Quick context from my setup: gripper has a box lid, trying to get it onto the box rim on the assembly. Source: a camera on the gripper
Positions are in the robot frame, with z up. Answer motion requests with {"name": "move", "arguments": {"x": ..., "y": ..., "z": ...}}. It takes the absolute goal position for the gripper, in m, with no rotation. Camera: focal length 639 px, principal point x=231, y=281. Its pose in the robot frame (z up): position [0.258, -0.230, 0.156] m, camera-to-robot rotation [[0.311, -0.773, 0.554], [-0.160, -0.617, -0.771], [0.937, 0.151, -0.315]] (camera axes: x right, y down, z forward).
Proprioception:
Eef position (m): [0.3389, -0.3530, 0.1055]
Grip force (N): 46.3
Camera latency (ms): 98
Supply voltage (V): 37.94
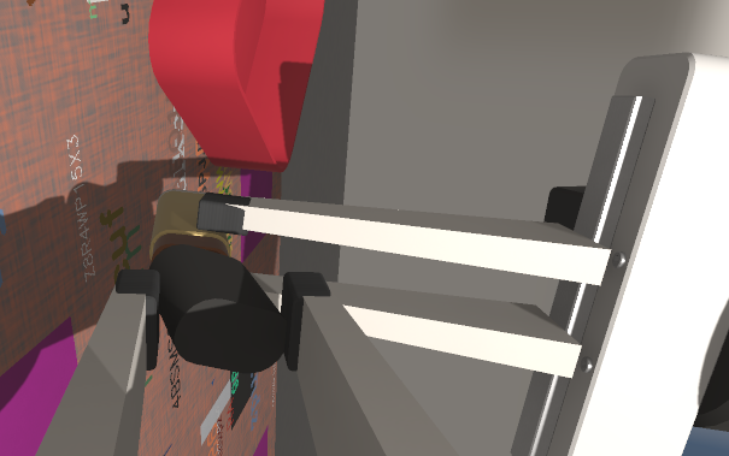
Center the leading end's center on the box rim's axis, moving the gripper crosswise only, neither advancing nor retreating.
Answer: {"name": "move", "arguments": {"x": 0.3368, "y": -0.3549, "z": 0.1041}}

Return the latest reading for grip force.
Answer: 46.3 N

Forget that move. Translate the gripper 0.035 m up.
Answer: {"name": "move", "arguments": {"x": 0.3389, "y": -0.3530, "z": 0.1405}}
